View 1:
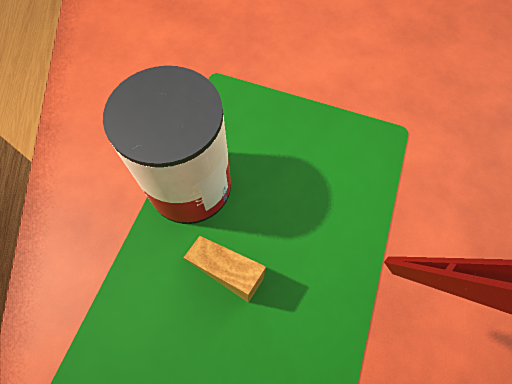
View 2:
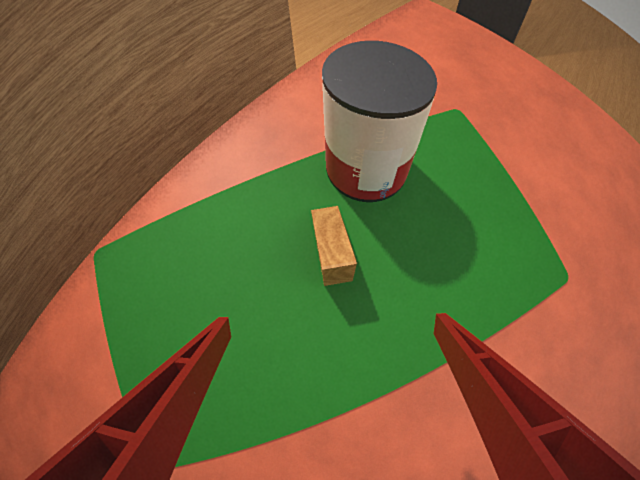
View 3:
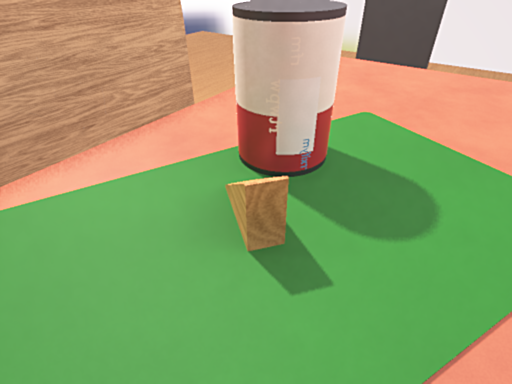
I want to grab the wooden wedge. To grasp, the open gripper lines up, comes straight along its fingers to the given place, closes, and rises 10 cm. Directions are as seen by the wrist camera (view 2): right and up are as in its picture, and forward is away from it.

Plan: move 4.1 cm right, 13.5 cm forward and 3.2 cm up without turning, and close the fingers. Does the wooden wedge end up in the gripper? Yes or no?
No
